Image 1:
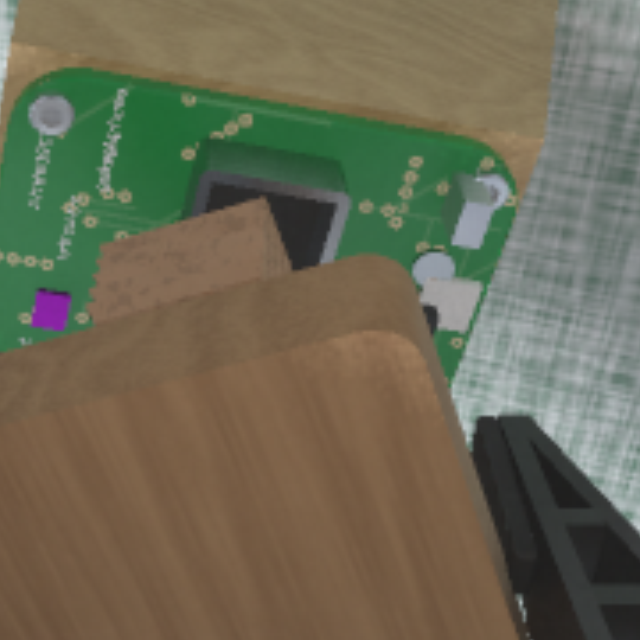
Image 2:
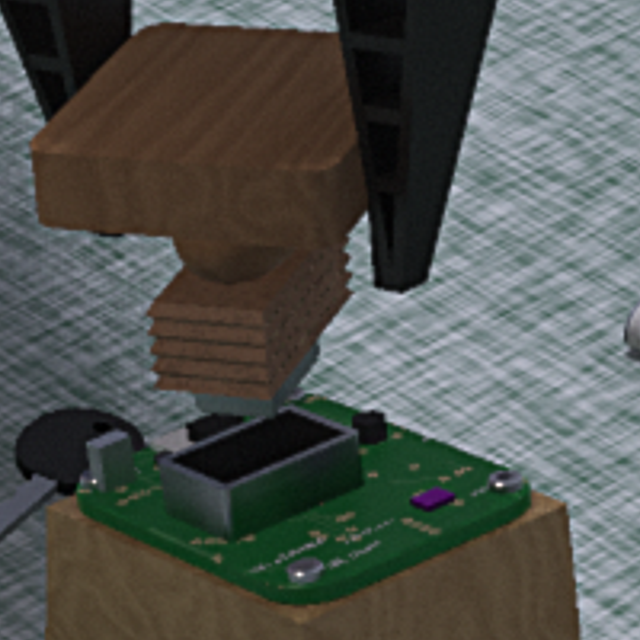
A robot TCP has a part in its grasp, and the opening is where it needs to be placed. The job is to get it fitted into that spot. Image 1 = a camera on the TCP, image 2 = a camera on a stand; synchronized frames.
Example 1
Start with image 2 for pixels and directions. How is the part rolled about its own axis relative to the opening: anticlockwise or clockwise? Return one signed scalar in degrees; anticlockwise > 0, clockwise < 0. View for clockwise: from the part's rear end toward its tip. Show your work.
Across its tip, its midline runs from (223, 382) to (295, 389)
Matched to the opening, that would run from (235, 374) to (282, 398)
So it's rolled about 32° anticlockwise
Final answer: 32
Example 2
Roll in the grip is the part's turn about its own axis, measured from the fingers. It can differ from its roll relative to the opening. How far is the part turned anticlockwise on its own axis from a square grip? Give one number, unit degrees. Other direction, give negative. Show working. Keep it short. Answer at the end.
Across its tip, its midline runs from (223, 382) to (295, 389)
Square in the fingers, that would run from (230, 377) to (287, 395)
So it's rolled about 21° anticlockwise
Final answer: 21
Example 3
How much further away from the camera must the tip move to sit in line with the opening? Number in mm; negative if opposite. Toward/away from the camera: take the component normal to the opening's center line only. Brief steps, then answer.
Image 2: tip at (258, 386), opening at (257, 446)
Image 1: tip at (239, 322), opening at (252, 275)
Let g be the gap along the axis, d the offset away from image 2's camera, and s the offset to the right in image 2
s ≈ 1.6 mm
In image 2 it looks 9.7 mm out along the axis: 0.92 g + 0.4 d = 9.7
In image 1 it looks -2.3 mm across the axis (right is positive): 0.6 d - 0.8 s = -2.3
Solving: g = 11.3 mm, d = -1.7 mm
Final answer: 1.7
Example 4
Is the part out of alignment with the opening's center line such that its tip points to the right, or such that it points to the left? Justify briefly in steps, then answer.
Tip at (258, 386)
50 mm back along its center line: (235, 103)
If it were straight, that would be at (218, 97)
The difference has a component of 15.3 px to the right
At about 6.35 px/mm, that's 15.3 / 6.35 = 2.4 mm
Its rear end leans asin(2.4 / 50) = 3° that way, so its tip points to the left
Final answer: left
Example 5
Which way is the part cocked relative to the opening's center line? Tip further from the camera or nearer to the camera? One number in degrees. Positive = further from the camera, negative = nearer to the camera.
4
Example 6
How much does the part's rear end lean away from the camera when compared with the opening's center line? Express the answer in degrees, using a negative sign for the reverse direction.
-4
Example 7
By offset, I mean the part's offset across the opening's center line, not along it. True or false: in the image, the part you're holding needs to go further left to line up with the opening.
True
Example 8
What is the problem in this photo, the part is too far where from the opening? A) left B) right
B
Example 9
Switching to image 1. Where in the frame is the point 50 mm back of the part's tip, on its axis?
(222, 600)
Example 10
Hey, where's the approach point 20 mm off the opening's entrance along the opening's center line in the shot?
(262, 362)
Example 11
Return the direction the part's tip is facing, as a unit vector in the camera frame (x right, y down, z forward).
[0.09, -0.51, 0.86]
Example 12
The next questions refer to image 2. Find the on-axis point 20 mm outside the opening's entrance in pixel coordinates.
(242, 335)
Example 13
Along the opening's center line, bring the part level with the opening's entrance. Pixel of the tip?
(267, 449)
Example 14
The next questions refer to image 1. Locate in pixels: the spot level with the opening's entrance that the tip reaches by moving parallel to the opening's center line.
(234, 275)
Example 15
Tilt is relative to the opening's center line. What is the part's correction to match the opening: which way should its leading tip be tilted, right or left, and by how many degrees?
Left, 5 degrees
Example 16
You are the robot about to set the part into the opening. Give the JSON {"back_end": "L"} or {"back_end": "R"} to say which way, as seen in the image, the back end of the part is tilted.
{"back_end": "L"}
